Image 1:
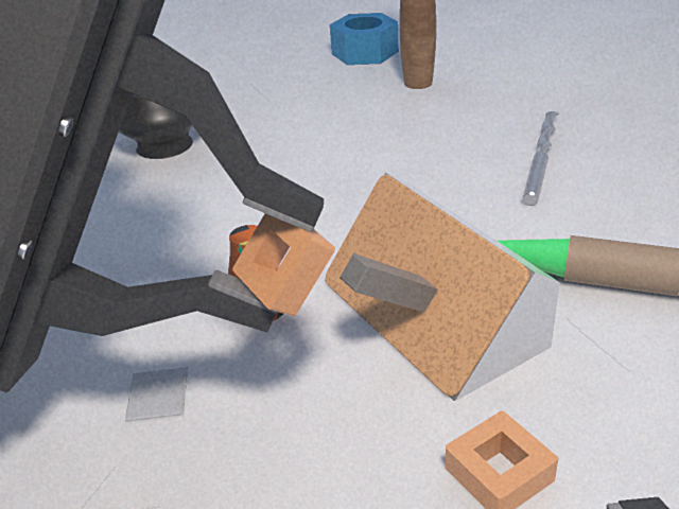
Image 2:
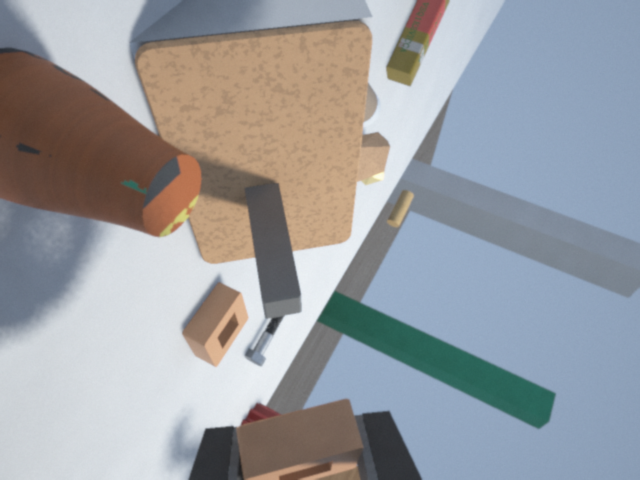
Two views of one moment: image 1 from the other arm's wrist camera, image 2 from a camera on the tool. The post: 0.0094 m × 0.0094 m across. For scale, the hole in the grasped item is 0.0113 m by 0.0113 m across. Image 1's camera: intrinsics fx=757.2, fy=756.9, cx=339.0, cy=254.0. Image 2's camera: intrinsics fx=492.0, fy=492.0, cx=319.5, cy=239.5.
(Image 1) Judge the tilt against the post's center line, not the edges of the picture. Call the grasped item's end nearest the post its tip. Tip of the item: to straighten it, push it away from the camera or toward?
Toward

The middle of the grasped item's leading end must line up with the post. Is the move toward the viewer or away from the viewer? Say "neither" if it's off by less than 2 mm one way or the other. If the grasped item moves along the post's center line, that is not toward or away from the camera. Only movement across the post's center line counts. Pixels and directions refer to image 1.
away

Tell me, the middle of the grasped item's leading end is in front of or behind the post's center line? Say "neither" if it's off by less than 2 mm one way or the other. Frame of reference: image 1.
in front

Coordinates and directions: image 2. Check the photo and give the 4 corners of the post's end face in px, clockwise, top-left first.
[264, 303], [299, 297], [300, 313], [267, 318]

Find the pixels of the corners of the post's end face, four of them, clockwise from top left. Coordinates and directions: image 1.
[352, 254], [366, 267], [354, 289], [340, 276]

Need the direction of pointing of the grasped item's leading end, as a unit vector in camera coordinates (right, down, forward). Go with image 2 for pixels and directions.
[-0.25, -0.81, 0.54]

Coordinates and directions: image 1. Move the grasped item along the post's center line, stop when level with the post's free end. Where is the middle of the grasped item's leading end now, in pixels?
[357, 282]

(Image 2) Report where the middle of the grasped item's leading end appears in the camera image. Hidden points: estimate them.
[295, 425]

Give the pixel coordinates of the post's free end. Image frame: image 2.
[283, 308]

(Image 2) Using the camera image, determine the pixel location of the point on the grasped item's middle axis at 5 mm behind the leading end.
[300, 449]

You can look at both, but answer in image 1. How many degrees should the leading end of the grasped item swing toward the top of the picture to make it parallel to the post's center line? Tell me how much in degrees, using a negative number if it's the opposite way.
3

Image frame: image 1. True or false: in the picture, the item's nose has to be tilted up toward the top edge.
True

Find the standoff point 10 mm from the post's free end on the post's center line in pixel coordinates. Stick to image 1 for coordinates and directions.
[331, 265]

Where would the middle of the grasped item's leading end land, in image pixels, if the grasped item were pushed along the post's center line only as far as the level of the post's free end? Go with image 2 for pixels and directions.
[276, 316]

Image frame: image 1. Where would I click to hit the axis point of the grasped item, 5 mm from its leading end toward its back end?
[282, 259]

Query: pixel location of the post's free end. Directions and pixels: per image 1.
[353, 272]

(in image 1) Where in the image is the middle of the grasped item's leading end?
[295, 263]

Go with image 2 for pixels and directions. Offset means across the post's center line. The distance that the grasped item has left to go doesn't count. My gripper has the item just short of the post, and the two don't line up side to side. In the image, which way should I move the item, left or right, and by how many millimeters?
Right, 1.8 mm

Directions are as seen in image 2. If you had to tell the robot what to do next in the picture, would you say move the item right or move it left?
I'd say move it right.
